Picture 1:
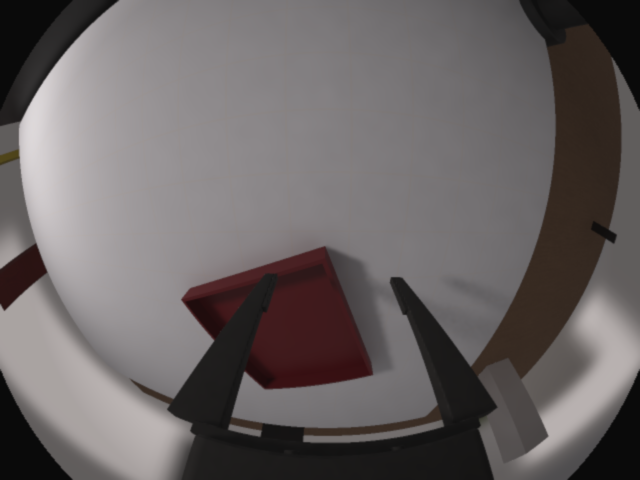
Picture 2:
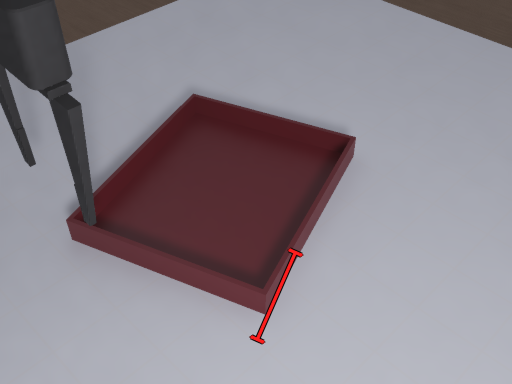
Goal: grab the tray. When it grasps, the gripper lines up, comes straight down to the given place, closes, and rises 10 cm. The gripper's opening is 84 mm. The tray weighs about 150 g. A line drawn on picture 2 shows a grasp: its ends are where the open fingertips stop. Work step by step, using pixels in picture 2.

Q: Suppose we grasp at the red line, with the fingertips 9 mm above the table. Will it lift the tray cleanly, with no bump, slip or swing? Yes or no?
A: Open fingertips: [257, 339] and [295, 252]
Way in: a finger hits the tray at [294, 237].
Answer: No
